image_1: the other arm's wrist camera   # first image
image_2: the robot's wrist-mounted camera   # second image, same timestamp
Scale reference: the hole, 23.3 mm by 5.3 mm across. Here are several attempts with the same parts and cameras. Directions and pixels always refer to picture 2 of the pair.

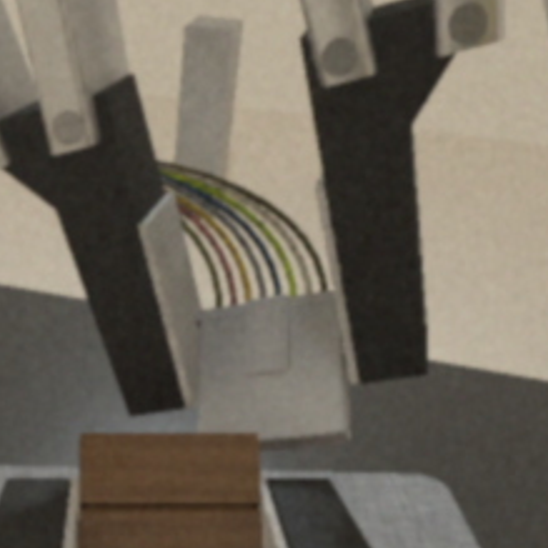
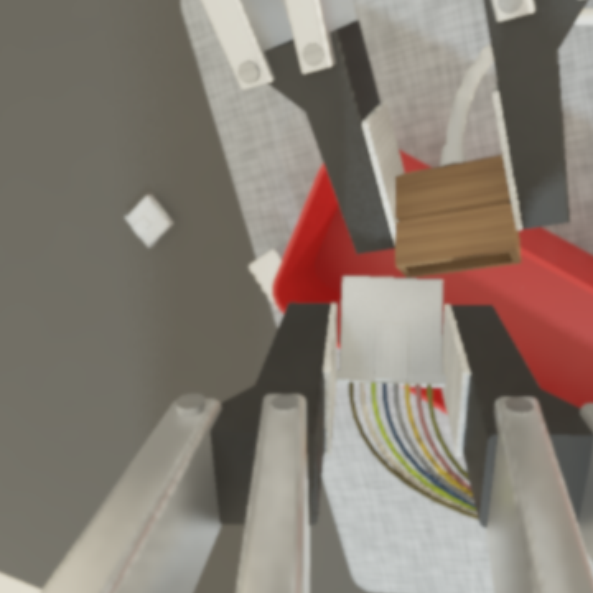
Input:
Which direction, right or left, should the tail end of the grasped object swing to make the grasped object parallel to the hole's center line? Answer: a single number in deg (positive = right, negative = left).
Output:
+2
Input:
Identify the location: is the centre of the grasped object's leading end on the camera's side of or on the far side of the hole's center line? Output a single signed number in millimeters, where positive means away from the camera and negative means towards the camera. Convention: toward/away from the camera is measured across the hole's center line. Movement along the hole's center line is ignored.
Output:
+7
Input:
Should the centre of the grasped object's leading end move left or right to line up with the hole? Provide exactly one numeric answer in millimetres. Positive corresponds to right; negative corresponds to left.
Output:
+15
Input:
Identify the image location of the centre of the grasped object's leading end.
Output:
(392, 280)
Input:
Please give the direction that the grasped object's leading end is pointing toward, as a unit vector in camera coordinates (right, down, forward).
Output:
[0.04, -0.96, 0.29]

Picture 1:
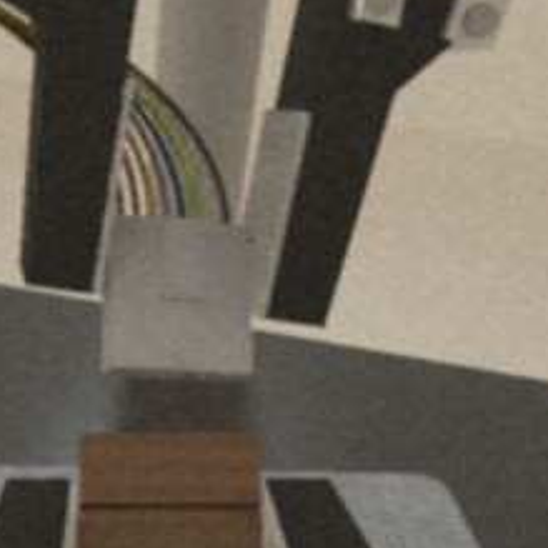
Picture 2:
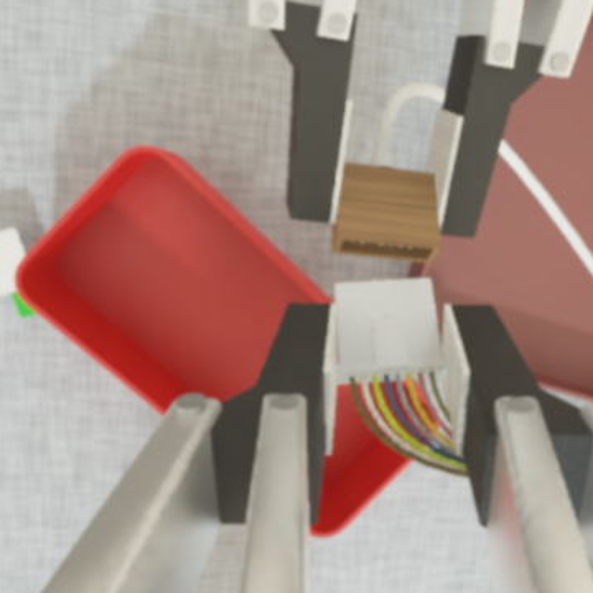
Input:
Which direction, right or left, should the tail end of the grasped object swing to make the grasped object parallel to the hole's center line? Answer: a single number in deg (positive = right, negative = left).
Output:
-3
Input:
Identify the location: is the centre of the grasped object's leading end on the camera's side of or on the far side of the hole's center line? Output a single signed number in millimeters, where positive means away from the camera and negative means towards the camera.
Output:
-1
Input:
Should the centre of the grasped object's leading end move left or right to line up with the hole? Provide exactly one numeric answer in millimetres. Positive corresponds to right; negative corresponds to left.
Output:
+1
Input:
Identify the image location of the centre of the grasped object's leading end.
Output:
(382, 286)
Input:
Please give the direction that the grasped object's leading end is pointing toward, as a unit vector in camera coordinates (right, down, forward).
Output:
[-0.06, -0.82, 0.57]
